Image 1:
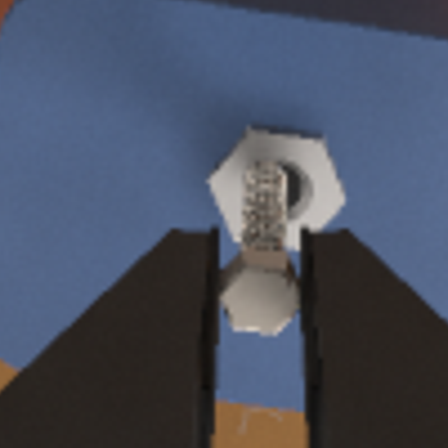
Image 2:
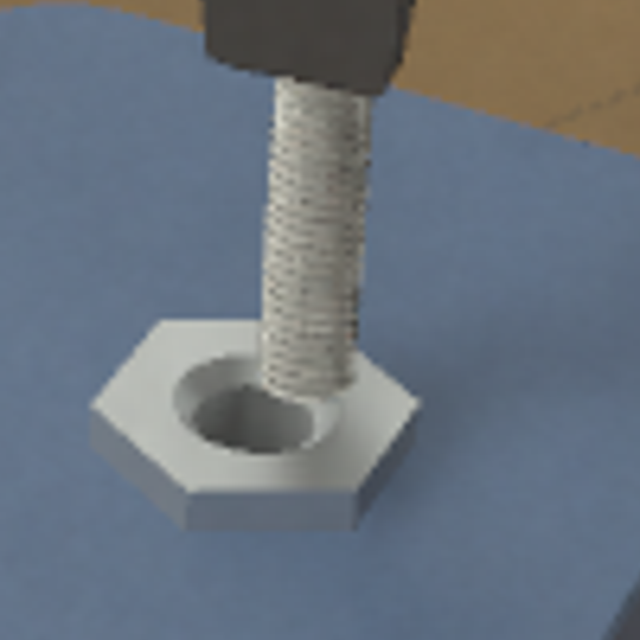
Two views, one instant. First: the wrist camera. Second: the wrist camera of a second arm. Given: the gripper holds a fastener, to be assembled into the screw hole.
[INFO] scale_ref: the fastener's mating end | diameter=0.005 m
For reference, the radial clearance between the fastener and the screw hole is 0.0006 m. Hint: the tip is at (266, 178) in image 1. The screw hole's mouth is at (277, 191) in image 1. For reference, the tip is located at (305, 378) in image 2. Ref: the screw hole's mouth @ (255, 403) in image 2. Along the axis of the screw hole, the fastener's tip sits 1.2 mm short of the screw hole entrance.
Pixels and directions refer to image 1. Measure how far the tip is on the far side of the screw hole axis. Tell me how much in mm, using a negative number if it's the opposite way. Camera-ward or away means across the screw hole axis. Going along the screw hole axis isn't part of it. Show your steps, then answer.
Image 1: tip at (266, 178), screw hole at (277, 191)
Image 2: tip at (305, 378), screw hole at (255, 403)
Let g be the gap along the axis, d the offset away from image 1's camera, and s the offset to the right in image 1
s ≈ -1.3 mm
In image 1 it looks -1.5 mm out along the axis: 0.4 g + 0.92 d + 0.01 s = -1.5
In image 2 it looks 1.5 mm out along the axis: 0.81 g + 0.12 d - 0.57 s = 1.5
Solving: g = 1.3 mm, d = -2.2 mm
Answer: -2.2
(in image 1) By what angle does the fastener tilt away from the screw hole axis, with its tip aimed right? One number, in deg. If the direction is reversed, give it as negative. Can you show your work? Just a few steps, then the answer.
Tip at (266, 178)
20 mm back along its center line: (261, 256)
If it were straight, that would be at (264, 252)
The difference has a component of 2.9 px left
At about 9.38 px/mm, that's 2.9 / 9.38 = 0.3 mm
Its tail end leans asin(0.3 / 20) = 1° that way, so its tip points right
Answer: 1
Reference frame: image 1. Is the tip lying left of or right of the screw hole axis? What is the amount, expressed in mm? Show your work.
Tip at (266, 178), screw hole at (277, 191)
Gap along the axis ≈ 1.2 mm
Pushed straight in, it lands at (266, 174)
Its miss has a component of 11.3 px left
Scale that way ≈ 8.38 px/mm
Offset = 11.3 / 8.38 = 1.3 mm
Answer: Left, 1.3 mm
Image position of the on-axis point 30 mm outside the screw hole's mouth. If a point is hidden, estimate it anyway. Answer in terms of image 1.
(277, 309)
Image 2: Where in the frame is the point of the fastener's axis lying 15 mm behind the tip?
(322, 125)
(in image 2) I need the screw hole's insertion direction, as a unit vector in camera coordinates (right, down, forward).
[-0.03, 0.85, 0.53]
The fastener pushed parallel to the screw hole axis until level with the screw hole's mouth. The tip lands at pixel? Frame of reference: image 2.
(304, 397)
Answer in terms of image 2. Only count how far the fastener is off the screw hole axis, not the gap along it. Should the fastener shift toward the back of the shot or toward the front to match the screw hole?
Toward the front
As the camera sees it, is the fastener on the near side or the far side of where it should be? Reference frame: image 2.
the far side
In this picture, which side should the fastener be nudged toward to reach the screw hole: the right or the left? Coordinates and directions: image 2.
It should be nudged toward the left.
